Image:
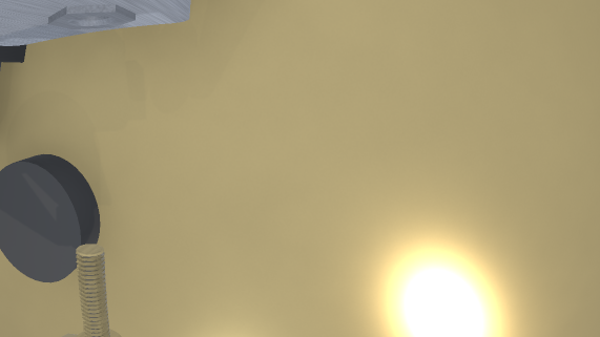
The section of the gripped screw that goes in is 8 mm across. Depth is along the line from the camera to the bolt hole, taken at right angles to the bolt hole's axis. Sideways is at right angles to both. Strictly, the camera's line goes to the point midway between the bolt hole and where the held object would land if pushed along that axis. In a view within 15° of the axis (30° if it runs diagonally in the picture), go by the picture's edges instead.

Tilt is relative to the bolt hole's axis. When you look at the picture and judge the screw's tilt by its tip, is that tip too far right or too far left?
The tip is too far right.
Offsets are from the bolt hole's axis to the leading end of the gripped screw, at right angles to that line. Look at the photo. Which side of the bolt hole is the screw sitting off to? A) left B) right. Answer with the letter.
A
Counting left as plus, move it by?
-3 mm
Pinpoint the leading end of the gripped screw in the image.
[90, 249]
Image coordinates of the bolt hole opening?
[91, 21]
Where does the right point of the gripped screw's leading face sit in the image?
[104, 248]
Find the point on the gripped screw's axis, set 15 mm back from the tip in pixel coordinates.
[93, 299]
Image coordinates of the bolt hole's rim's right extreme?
[110, 20]
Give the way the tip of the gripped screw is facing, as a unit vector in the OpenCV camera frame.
[0.14, -0.95, -0.27]
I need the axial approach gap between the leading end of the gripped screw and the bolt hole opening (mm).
56
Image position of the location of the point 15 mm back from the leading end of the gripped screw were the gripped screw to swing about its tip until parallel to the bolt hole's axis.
[99, 298]
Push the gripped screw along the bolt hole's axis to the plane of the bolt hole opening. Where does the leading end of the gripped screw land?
[78, 22]
